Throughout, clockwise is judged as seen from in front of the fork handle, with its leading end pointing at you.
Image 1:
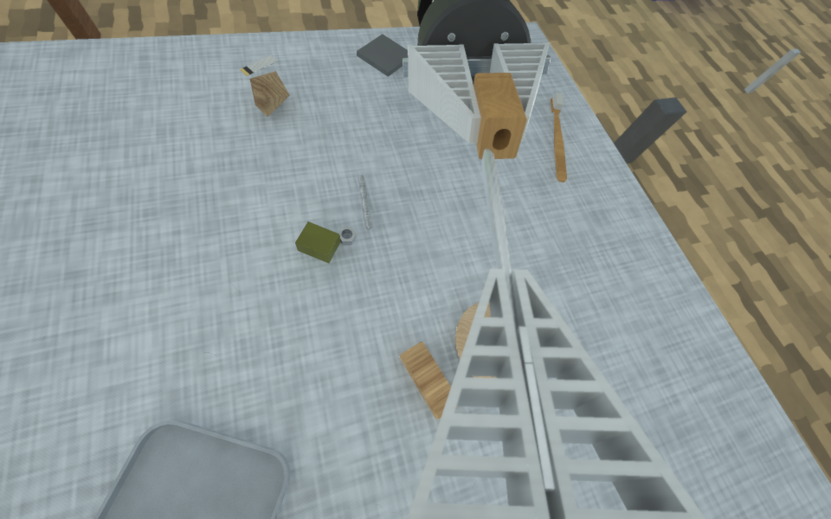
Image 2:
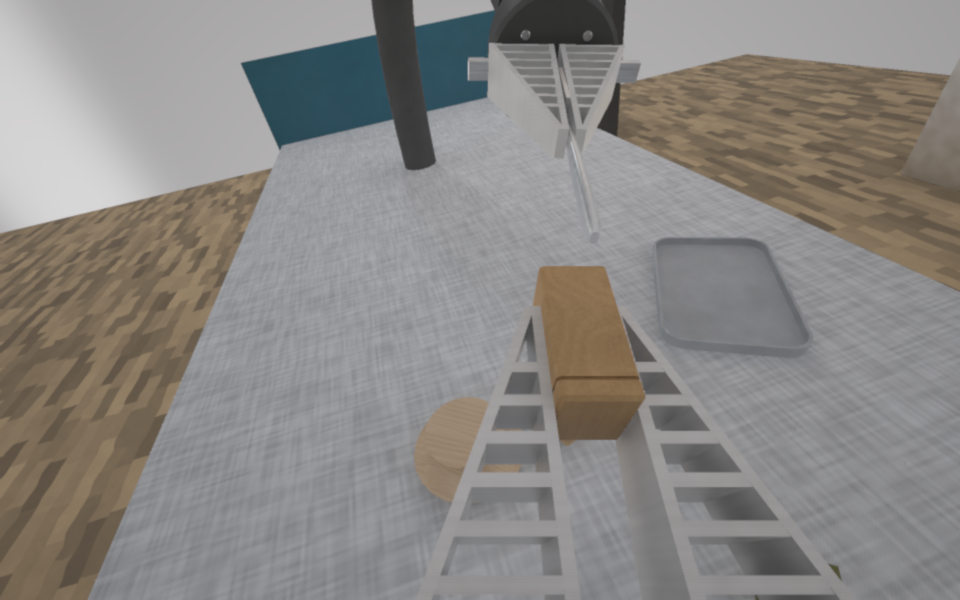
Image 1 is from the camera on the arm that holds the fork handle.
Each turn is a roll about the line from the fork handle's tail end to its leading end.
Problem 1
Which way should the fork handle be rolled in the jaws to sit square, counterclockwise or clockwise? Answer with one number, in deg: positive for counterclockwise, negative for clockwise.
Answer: 0
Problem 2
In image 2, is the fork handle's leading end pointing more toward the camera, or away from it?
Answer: Toward
